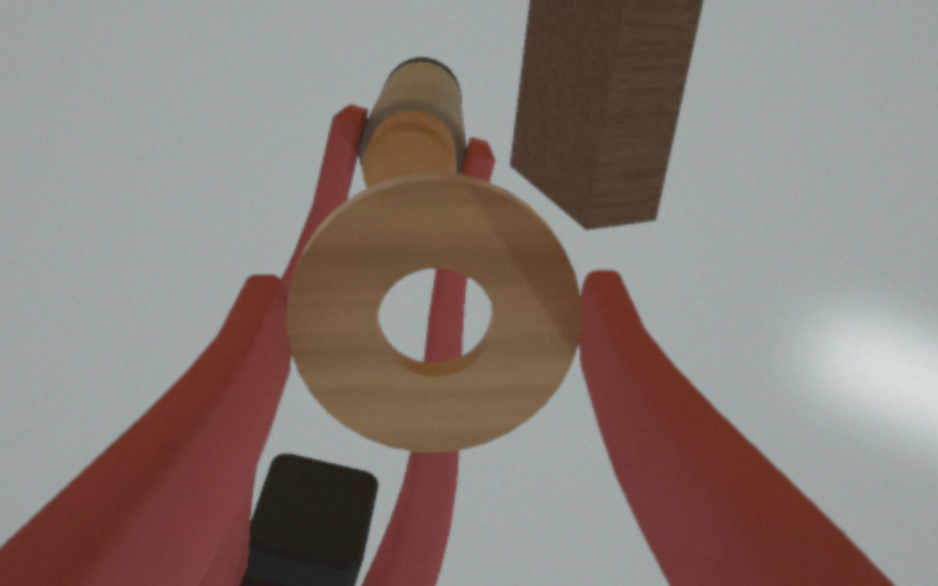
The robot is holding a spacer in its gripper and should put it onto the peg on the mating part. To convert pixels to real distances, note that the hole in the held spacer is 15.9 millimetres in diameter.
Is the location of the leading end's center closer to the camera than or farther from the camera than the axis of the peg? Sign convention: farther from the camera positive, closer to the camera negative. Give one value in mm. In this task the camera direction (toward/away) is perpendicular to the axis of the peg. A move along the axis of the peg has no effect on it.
+13.7
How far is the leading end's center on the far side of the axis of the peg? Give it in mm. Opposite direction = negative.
+13.7
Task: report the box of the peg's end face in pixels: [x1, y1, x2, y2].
[368, 130, 449, 210]
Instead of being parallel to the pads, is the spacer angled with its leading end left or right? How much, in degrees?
Left, 2°
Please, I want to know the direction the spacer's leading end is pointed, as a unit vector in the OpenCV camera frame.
[-0.07, -0.33, 0.94]
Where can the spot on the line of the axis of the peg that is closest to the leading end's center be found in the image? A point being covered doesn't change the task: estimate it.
(401, 213)
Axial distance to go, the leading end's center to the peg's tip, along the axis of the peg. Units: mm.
Unclear from nearly end-on: probably 20 to 35 mm. A look from the side would settle it.
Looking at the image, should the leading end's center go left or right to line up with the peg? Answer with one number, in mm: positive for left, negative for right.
+5.8
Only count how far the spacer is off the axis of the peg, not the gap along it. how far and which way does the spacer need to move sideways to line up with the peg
5.8 mm left
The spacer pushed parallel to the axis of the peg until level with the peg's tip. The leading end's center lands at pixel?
(436, 254)
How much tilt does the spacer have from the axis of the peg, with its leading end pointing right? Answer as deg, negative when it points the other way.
-2
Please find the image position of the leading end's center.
(435, 311)
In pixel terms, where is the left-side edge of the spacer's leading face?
(290, 301)
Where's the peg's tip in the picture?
(409, 171)
